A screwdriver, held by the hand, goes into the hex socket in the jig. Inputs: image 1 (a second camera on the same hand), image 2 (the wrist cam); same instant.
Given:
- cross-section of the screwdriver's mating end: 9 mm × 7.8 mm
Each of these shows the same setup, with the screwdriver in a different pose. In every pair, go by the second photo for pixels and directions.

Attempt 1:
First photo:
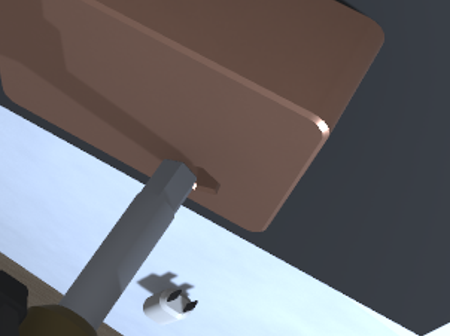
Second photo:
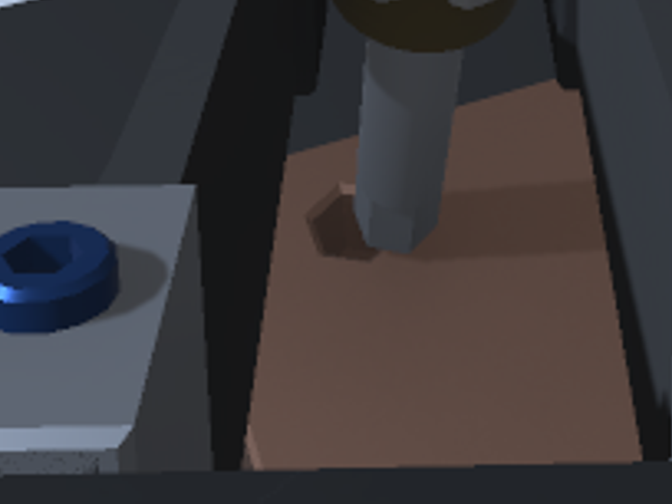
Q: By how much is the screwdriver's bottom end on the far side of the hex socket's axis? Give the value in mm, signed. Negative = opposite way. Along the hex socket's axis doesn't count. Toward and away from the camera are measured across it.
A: -1.5

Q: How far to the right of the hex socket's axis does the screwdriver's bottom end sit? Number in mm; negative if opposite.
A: 4.3

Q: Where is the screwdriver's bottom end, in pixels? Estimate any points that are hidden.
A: (395, 220)

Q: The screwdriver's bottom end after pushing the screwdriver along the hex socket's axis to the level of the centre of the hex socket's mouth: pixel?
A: (395, 231)

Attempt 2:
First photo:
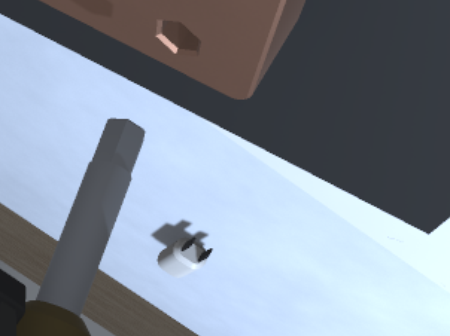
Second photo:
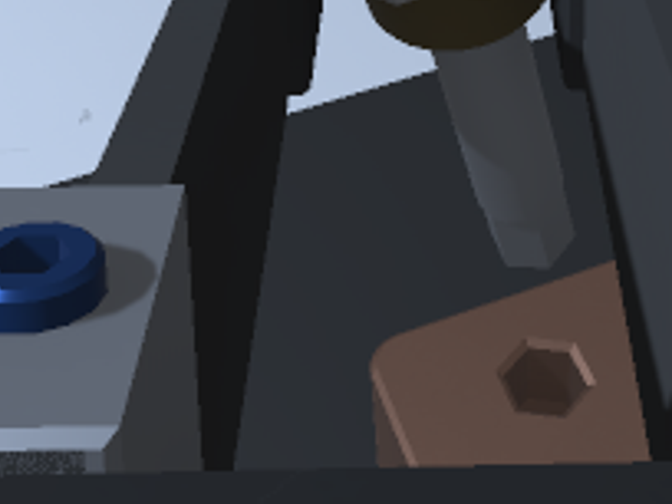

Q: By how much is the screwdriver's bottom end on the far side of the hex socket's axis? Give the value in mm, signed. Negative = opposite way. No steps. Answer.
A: 3.6

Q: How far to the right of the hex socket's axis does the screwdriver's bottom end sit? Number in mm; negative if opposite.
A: -1.7

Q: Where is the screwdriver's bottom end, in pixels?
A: (533, 236)

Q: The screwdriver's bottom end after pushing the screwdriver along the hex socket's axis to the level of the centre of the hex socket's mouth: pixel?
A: (531, 348)

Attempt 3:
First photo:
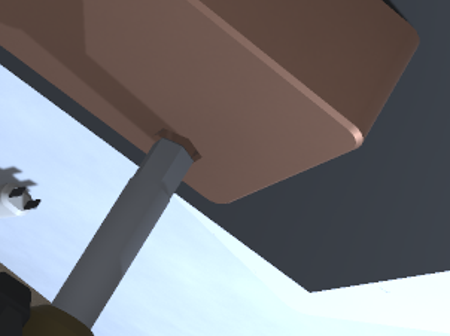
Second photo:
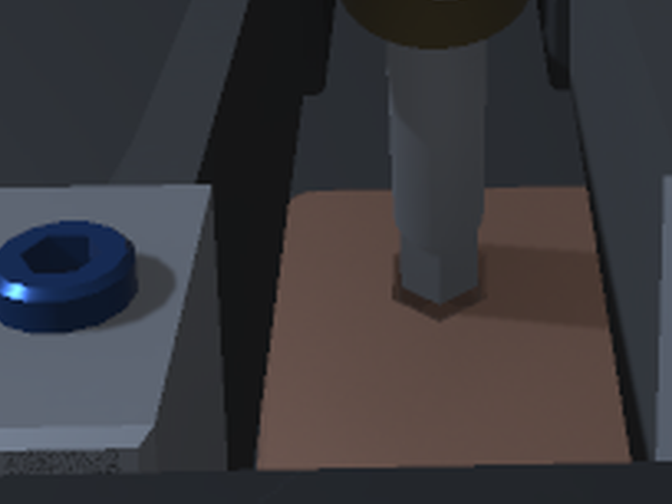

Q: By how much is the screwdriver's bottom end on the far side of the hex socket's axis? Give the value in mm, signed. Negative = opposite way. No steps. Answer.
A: 0.0

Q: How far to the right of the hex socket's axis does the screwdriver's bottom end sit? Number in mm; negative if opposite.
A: 0.0

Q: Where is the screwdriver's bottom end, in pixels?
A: (439, 270)

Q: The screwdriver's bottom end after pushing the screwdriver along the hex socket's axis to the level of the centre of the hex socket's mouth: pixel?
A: (439, 276)

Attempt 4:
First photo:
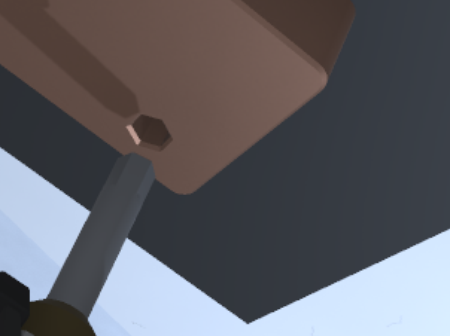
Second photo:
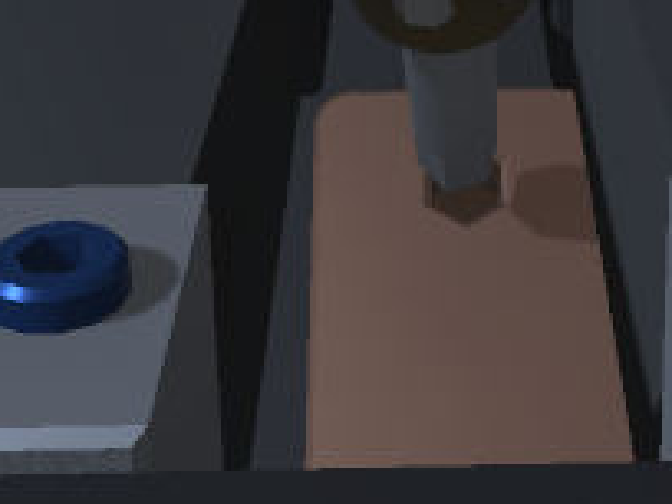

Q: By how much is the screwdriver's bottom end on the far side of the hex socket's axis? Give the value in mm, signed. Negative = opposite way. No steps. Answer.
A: -1.1

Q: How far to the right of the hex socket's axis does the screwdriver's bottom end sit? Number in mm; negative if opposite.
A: -0.9

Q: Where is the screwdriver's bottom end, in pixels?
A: (458, 156)

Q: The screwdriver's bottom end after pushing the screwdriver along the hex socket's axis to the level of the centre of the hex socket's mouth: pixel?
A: (457, 190)

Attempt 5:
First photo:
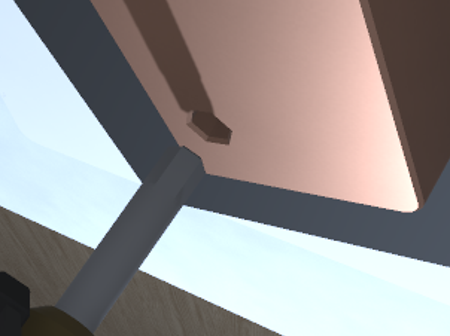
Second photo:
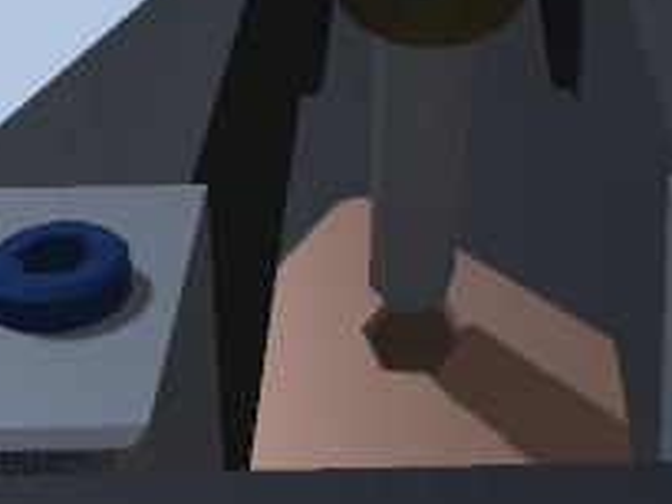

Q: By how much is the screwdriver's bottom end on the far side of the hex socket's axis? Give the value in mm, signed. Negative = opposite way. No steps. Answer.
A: 1.4

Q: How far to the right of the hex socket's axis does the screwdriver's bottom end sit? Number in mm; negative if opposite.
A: -0.1

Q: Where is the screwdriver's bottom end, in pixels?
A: (412, 281)

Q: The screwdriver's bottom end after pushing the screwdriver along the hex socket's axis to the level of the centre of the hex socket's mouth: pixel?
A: (413, 320)
